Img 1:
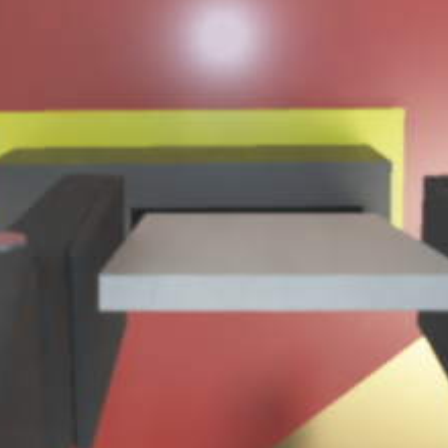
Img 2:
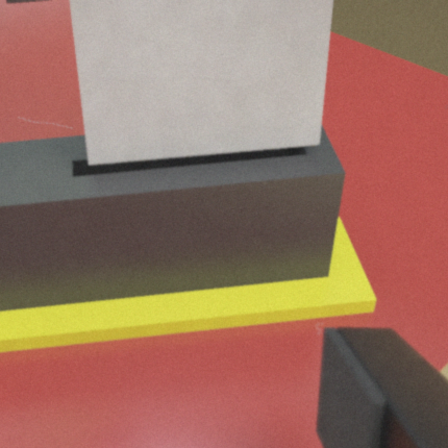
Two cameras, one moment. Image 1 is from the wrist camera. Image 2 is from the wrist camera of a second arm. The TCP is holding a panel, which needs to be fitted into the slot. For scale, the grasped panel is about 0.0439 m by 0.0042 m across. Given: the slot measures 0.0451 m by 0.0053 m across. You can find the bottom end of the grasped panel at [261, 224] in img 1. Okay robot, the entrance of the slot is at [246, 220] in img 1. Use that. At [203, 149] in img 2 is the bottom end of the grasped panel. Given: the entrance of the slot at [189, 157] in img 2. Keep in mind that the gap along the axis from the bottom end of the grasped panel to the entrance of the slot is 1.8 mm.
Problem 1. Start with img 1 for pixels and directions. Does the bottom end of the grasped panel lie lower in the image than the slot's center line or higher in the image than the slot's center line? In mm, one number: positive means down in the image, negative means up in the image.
0.4

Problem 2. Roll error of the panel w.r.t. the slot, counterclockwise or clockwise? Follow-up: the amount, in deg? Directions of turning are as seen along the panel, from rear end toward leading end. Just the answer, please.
Clockwise, 1°

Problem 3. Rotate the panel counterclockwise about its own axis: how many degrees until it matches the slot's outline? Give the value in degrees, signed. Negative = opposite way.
1

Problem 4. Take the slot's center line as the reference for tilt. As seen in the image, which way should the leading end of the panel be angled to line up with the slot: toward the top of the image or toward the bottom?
top

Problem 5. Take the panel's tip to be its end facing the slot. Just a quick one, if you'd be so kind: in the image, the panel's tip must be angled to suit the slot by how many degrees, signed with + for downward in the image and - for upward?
-5°

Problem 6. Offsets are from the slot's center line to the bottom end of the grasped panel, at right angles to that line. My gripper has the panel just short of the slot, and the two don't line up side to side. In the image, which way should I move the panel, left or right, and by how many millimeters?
Left, 2.7 mm

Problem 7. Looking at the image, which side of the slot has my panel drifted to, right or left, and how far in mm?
Right, 2.7 mm
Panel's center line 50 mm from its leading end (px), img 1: [278, 270]
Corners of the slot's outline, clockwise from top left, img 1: [130, 207], [363, 205], [362, 232], [130, 234]
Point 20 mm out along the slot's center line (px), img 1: [249, 244]
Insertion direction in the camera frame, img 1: [0.00, -0.12, 0.99]
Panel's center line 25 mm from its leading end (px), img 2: [202, 21]
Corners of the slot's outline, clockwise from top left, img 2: [72, 160], [300, 139], [307, 154], [72, 177]
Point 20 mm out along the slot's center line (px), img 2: [187, 64]
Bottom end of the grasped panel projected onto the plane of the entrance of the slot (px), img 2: [203, 157]
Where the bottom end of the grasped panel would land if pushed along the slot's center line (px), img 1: [260, 222]

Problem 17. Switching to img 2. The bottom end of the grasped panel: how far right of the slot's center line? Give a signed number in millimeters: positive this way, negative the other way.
2.8

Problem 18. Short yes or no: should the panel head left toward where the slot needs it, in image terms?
Yes

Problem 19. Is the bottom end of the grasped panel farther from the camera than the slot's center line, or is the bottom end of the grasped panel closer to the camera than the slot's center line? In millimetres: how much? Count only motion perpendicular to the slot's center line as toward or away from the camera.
0.0 mm
